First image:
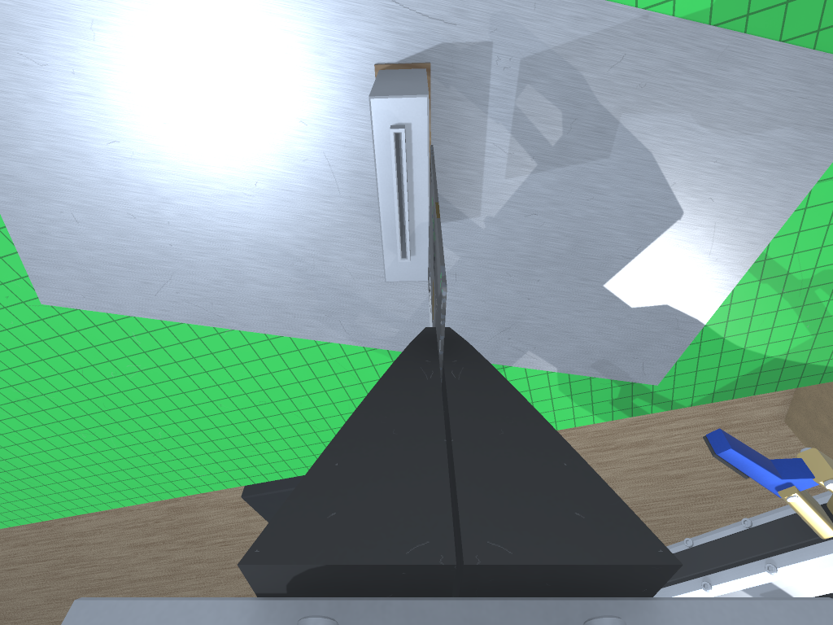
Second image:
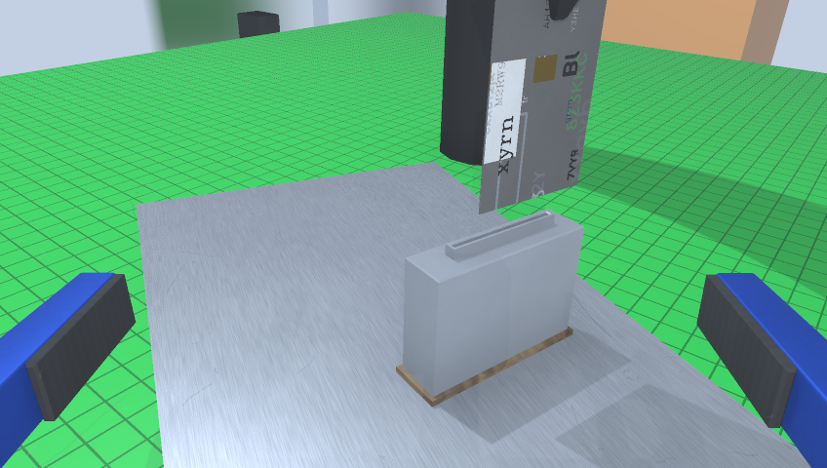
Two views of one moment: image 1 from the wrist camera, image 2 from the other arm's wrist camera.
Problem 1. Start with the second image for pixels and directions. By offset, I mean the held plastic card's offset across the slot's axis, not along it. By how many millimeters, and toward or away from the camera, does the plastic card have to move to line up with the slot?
6.8 mm away from the camera.
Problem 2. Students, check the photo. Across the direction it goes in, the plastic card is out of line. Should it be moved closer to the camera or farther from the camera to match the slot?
Farther
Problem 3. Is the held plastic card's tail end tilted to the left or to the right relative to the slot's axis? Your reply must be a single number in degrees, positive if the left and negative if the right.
0.0
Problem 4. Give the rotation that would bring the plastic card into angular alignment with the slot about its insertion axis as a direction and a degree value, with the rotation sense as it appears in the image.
anticlockwise 1.5 deg
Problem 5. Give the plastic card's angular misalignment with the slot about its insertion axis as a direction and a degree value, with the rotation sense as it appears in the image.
clockwise 1.5 deg
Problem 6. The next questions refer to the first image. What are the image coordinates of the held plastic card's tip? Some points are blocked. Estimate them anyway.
(430, 216)
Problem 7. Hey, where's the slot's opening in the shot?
(401, 202)
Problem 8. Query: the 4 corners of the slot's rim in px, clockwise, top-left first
(394, 134), (400, 133), (406, 258), (401, 258)
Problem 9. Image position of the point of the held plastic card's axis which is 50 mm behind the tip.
(434, 292)
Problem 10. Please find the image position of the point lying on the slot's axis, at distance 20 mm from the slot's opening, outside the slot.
(399, 223)
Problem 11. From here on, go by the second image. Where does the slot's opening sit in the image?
(503, 228)
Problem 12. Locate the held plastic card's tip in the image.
(530, 198)
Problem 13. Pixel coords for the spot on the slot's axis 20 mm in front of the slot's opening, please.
(507, 185)
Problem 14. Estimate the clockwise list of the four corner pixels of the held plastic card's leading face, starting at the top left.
(480, 213), (573, 185), (575, 185), (482, 213)
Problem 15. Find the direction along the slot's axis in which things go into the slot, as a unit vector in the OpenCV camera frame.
[-0.03, 0.89, 0.46]
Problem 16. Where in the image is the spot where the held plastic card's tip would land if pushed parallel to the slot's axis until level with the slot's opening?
(525, 238)
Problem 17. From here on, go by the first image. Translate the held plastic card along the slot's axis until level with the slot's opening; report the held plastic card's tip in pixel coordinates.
(429, 197)
